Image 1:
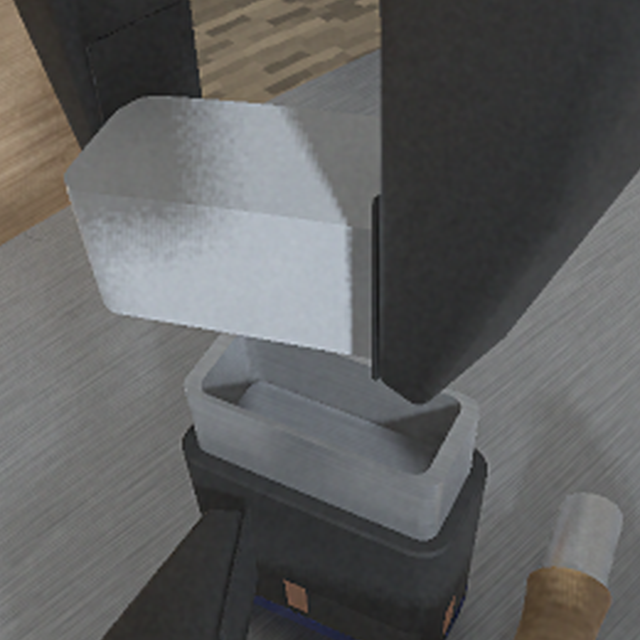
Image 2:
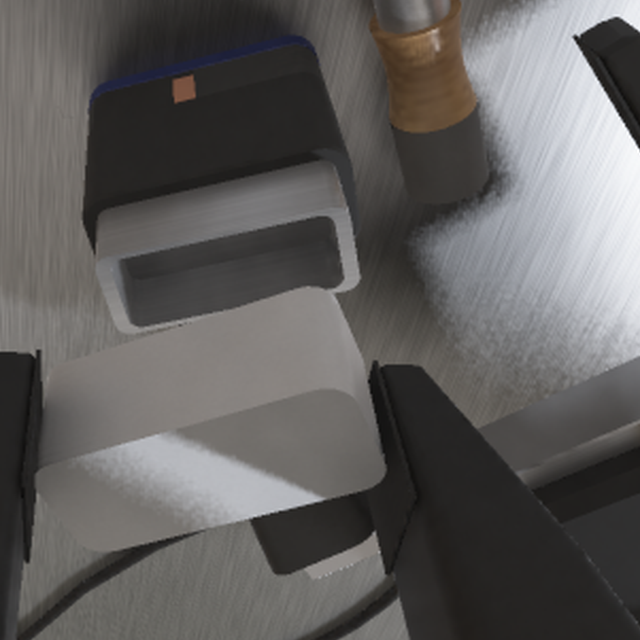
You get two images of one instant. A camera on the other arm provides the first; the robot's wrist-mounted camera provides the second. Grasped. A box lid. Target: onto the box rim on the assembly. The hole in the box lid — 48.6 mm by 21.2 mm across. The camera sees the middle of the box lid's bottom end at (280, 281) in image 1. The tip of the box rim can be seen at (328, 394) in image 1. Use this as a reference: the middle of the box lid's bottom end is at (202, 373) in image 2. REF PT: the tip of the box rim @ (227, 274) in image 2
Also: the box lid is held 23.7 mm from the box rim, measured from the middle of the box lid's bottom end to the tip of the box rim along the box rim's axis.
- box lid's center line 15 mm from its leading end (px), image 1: (268, 199)
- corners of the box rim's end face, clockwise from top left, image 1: (237, 313), (484, 402), (437, 491), (177, 388)
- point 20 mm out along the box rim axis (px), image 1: (323, 307)
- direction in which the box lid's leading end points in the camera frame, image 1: [0.02, 0.58, 0.81]
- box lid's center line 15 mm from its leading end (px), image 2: (204, 440)
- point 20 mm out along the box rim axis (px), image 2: (236, 346)
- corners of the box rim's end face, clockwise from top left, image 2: (91, 260), (348, 204), (361, 287), (119, 336)
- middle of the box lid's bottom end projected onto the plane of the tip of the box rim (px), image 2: (195, 286)
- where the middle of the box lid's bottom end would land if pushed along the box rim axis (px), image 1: (290, 387)
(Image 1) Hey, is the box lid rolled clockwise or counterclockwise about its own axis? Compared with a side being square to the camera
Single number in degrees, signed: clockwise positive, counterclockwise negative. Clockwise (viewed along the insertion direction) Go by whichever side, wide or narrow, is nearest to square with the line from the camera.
+26
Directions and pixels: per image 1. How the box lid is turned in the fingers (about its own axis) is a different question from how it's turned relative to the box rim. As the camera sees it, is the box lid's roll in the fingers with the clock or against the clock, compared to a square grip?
against the clock
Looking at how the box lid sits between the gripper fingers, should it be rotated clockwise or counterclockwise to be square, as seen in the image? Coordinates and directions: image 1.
Clockwise
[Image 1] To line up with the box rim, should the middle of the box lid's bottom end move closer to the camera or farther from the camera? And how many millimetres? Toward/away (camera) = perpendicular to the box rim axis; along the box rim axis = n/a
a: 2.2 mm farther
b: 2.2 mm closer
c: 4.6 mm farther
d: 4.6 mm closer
b
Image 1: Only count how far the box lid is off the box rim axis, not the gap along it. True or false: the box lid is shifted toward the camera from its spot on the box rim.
False
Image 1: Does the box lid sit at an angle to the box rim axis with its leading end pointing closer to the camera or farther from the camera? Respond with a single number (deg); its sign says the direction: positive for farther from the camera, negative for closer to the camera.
-1
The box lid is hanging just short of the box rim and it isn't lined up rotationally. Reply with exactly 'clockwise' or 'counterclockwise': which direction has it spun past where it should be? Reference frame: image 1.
counterclockwise
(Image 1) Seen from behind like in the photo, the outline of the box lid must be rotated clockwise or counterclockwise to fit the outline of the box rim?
clockwise
